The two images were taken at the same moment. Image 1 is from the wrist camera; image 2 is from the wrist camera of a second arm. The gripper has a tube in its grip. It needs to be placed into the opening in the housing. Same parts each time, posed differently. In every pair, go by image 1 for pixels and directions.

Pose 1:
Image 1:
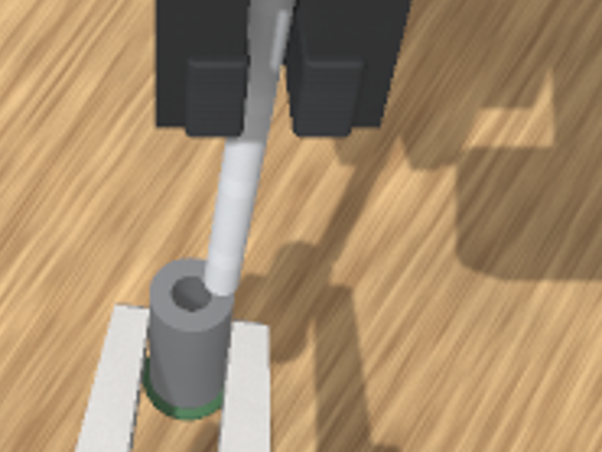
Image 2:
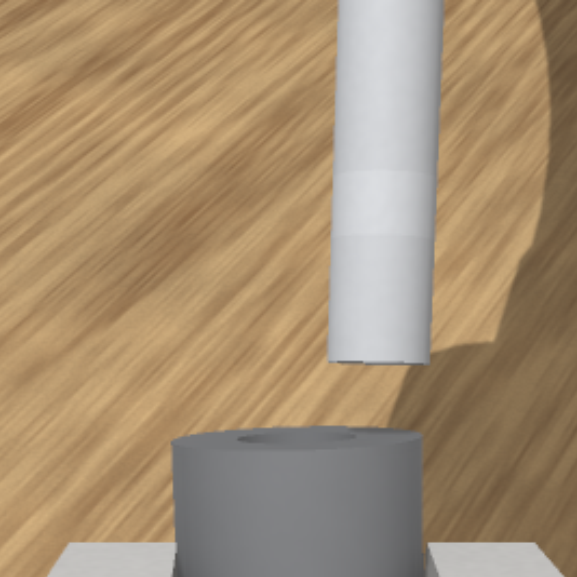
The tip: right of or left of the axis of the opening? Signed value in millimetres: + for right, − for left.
5.4
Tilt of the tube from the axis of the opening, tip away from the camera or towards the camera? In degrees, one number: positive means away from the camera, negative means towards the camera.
-4
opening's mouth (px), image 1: [191, 293]
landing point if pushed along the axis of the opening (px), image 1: [220, 294]
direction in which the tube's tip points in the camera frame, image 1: [-0.06, 0.74, 0.67]

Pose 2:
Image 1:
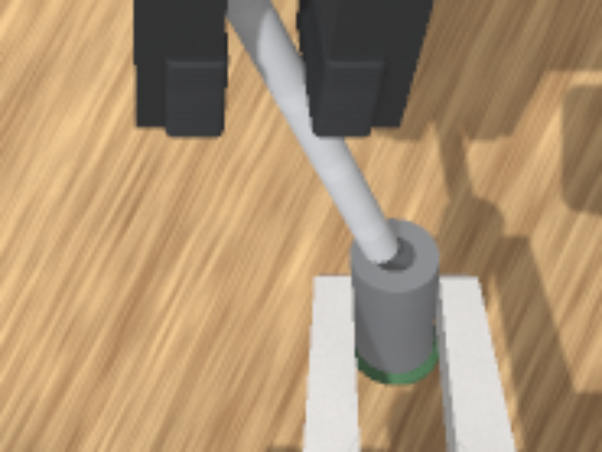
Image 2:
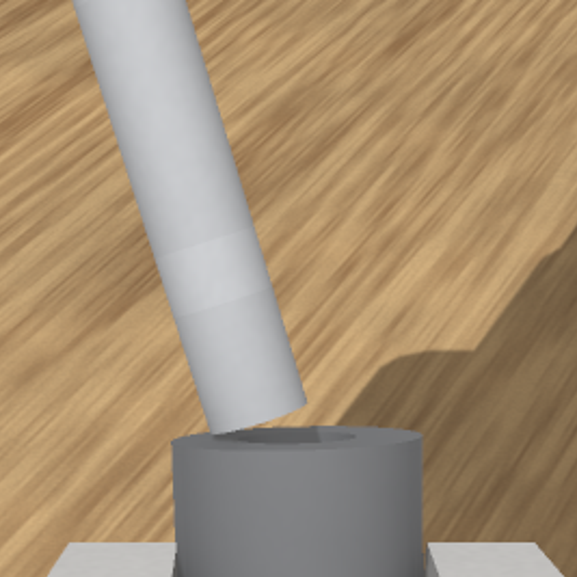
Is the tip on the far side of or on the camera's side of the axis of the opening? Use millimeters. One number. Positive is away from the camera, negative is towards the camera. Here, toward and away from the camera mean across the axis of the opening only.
0.7
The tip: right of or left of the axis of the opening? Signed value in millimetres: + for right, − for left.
-2.4
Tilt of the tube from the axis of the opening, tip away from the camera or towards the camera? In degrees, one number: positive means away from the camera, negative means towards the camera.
3
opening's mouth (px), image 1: [394, 254]
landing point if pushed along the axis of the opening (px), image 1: [380, 250]
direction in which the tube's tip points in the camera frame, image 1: [0.43, 0.62, 0.66]

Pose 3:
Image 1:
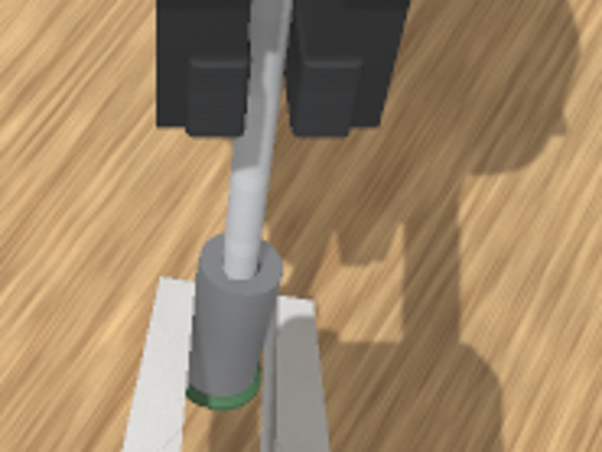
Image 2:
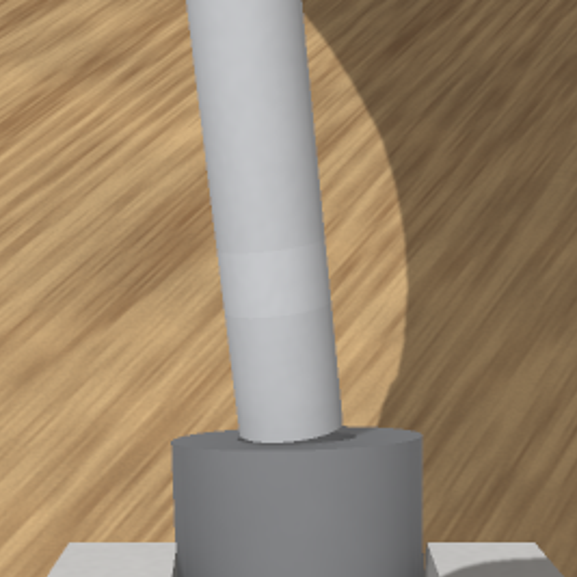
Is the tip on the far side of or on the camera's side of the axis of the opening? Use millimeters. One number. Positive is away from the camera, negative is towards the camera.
-1.5
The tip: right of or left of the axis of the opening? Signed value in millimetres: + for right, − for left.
-0.1
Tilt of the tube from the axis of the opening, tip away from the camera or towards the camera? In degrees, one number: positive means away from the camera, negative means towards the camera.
10
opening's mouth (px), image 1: [241, 262]
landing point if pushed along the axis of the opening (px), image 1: [239, 268]
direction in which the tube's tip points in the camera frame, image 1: [0.00, 0.70, 0.72]

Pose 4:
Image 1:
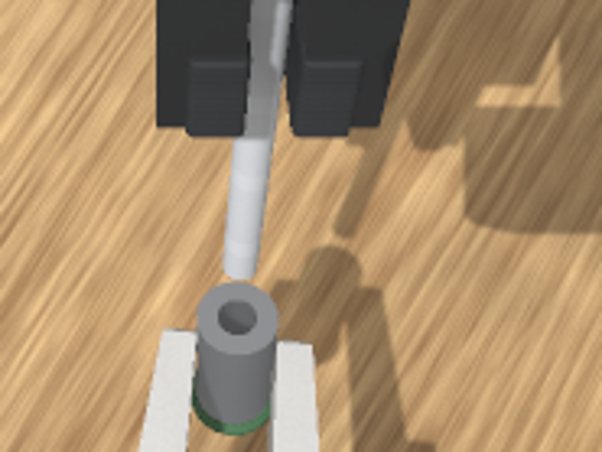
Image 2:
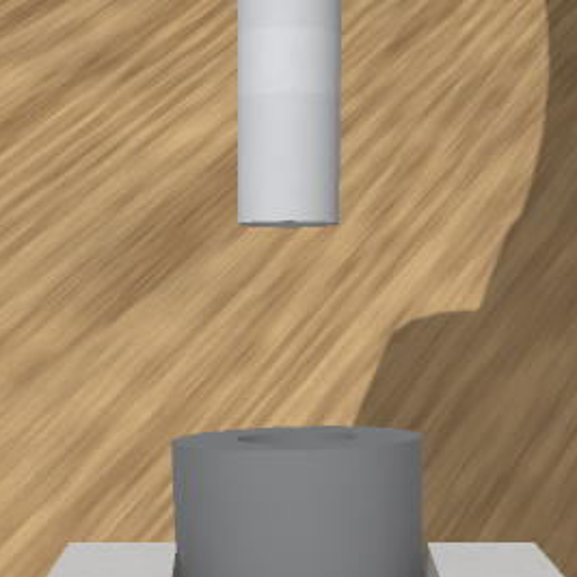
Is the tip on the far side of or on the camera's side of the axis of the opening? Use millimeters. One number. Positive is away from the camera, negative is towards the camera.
3.4
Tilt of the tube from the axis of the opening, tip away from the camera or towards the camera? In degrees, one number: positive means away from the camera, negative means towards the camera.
-1
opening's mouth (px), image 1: [237, 317]
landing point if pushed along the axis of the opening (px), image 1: [237, 302]
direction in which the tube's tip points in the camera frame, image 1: [0.00, 0.70, 0.72]

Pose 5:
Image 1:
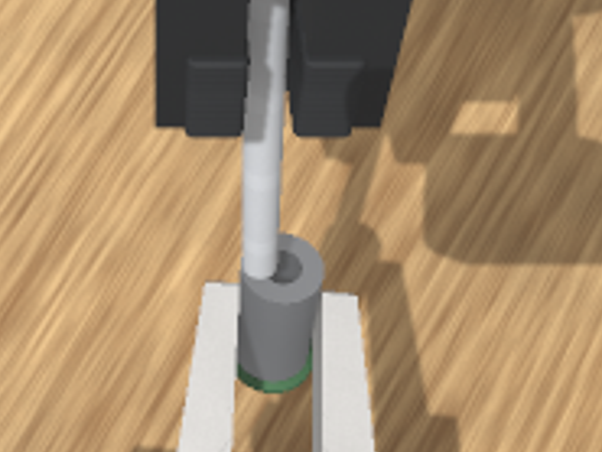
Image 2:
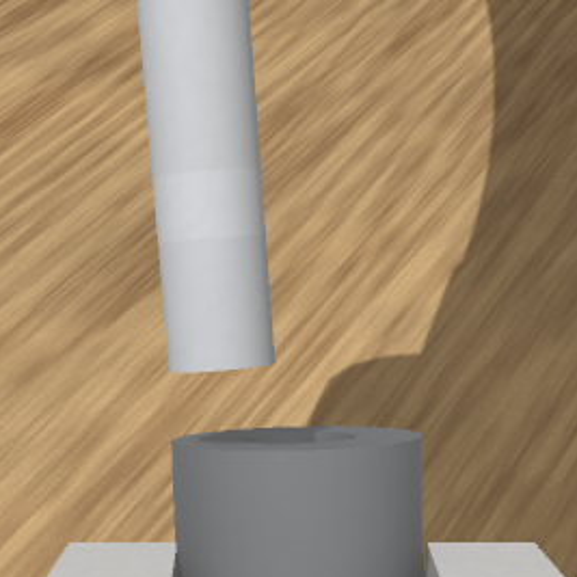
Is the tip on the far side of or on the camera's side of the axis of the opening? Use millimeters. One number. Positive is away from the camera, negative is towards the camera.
-3.2
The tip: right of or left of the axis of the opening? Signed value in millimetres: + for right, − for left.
-4.3
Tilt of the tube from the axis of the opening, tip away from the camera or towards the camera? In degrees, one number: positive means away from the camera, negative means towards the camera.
1
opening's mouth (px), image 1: [282, 267]
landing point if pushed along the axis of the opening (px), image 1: [258, 277]
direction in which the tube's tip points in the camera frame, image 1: [0.06, 0.69, 0.72]
